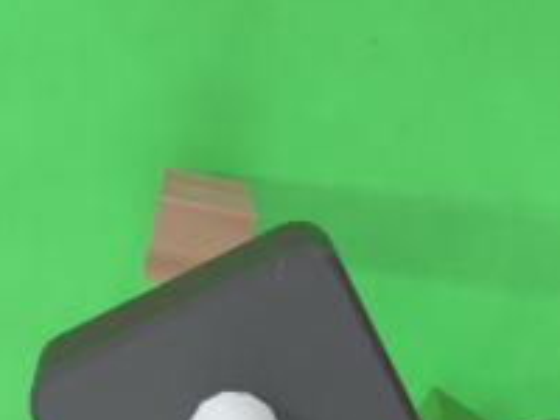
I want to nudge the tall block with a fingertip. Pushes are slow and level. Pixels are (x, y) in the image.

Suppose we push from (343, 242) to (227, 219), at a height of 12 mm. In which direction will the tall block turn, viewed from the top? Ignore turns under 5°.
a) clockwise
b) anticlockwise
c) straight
c

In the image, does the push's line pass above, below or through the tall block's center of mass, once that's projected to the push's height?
Through it

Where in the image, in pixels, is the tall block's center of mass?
(198, 226)

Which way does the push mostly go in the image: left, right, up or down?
left
